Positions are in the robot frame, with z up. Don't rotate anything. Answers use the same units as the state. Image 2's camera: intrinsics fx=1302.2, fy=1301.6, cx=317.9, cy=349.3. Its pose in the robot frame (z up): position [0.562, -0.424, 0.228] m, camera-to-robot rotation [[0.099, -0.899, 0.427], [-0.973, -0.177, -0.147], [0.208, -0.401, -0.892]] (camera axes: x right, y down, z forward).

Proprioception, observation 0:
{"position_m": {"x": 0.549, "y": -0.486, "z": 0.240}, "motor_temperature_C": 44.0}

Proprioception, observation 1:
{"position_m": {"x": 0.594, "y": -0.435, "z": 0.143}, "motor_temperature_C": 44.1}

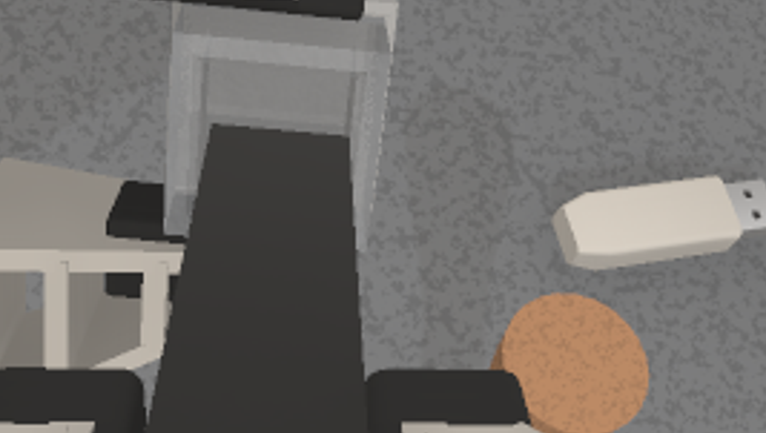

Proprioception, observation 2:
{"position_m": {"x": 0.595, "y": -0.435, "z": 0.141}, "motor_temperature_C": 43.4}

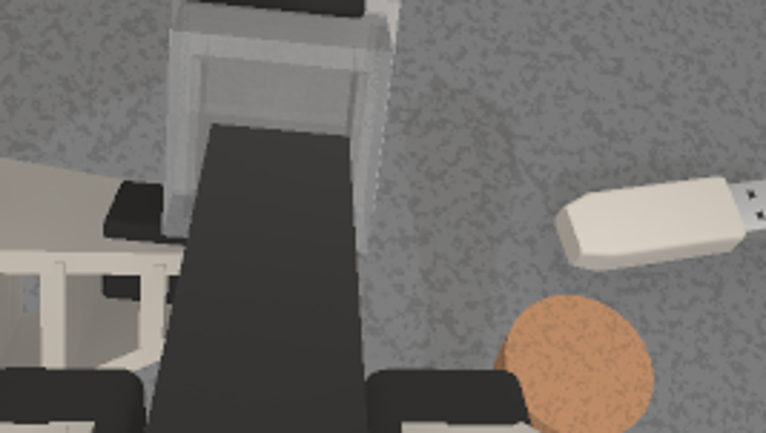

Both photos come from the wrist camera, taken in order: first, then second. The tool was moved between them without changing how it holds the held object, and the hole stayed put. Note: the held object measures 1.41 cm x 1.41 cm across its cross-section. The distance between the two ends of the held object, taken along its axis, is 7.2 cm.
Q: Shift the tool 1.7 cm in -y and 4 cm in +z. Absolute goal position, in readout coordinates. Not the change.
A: {"x": 0.595, "y": -0.452, "z": 0.181}

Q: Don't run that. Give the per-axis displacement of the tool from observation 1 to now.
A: {"x": 0.001, "y": 0.000, "z": -0.002}
